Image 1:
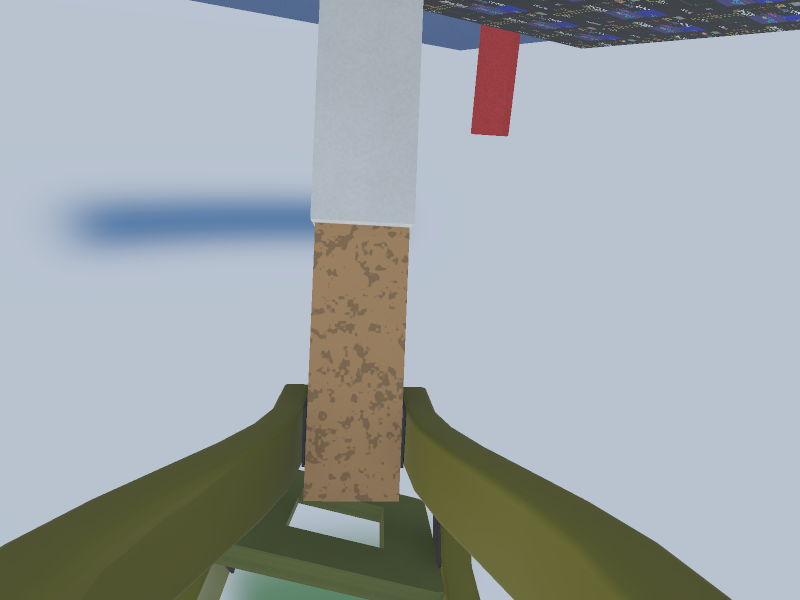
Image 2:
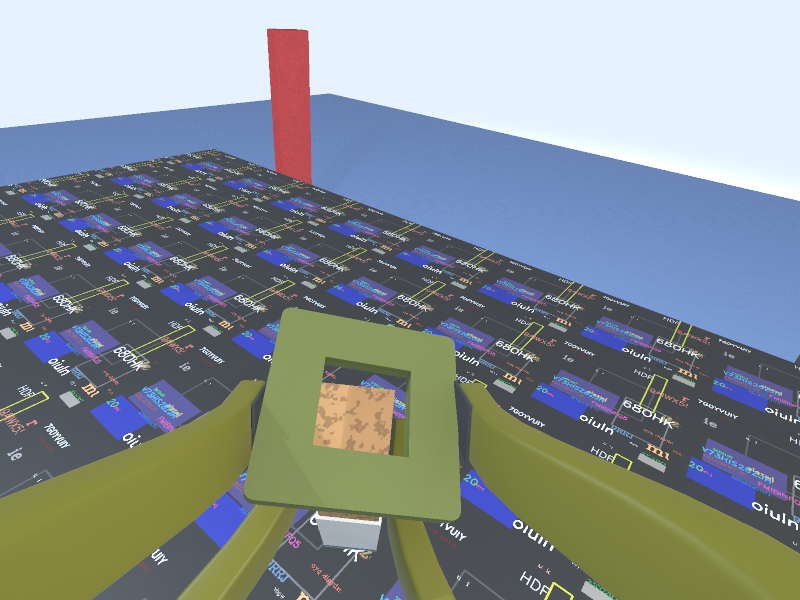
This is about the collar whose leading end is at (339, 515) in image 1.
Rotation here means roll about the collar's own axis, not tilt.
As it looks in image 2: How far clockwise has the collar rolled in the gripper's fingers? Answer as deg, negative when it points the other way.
3.4

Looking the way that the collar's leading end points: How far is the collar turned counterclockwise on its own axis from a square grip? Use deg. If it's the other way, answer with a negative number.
-3.4

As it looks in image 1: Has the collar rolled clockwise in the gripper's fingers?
No

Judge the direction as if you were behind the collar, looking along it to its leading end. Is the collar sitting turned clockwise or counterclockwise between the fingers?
Clockwise
